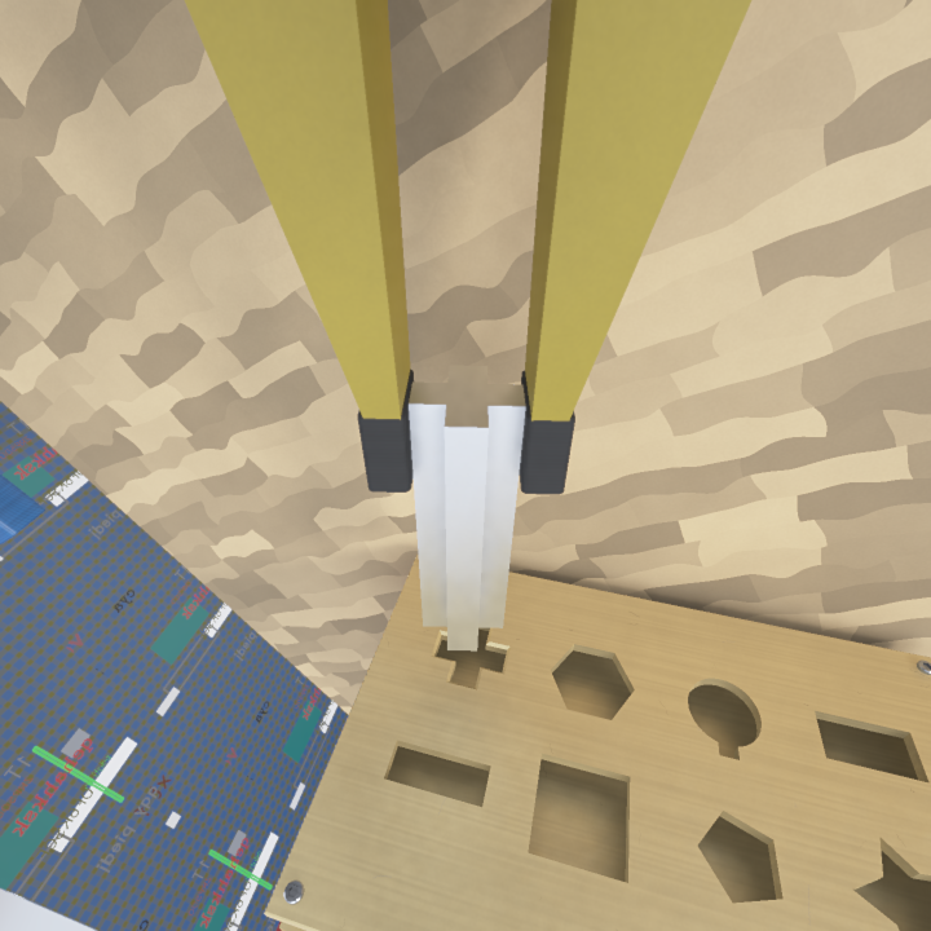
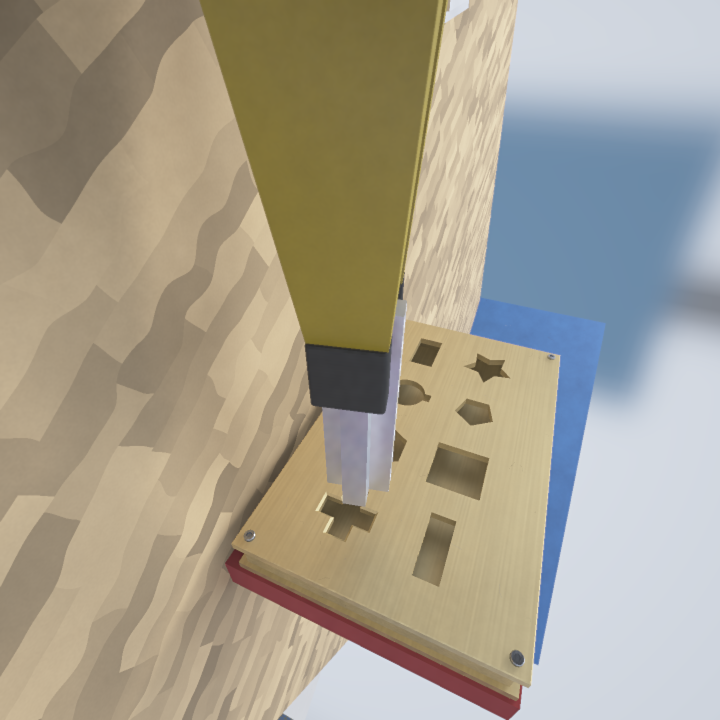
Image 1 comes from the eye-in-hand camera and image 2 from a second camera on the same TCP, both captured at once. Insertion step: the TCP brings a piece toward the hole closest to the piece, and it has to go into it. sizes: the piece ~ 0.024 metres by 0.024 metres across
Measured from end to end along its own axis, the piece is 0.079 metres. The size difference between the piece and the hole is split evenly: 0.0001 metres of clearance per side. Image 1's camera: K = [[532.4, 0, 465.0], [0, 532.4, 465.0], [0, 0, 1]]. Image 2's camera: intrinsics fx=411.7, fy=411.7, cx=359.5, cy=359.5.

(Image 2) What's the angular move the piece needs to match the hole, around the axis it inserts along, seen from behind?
13 degrees clockwise
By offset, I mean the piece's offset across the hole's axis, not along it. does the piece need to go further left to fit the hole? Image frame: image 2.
yes
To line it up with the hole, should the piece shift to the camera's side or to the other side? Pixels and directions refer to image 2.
the other side
